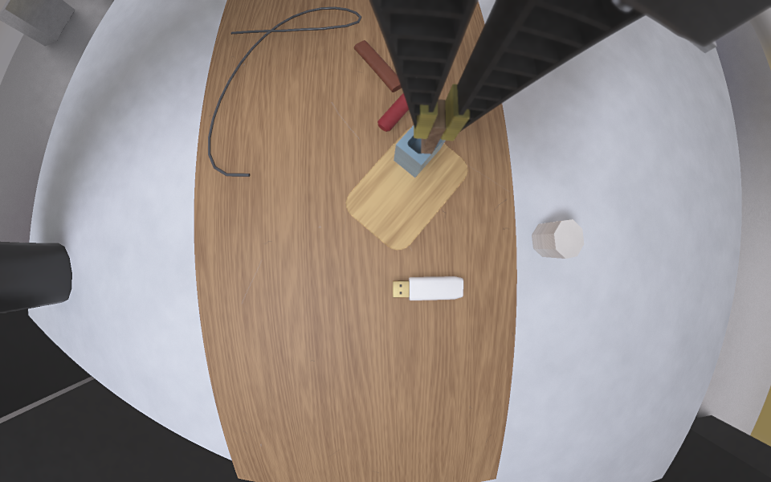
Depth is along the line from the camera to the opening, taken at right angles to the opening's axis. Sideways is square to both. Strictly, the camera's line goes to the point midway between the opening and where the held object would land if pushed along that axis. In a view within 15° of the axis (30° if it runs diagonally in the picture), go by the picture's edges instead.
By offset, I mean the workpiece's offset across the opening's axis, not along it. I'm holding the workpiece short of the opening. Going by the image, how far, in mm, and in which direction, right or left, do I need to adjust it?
2.5 mm, left

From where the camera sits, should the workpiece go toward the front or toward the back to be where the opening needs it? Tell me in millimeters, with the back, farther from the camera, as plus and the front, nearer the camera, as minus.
+2.1 mm

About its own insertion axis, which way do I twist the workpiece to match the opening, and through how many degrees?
Clockwise, through 38 degrees.

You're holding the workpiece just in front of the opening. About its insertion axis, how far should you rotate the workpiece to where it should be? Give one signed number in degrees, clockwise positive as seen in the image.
+38°
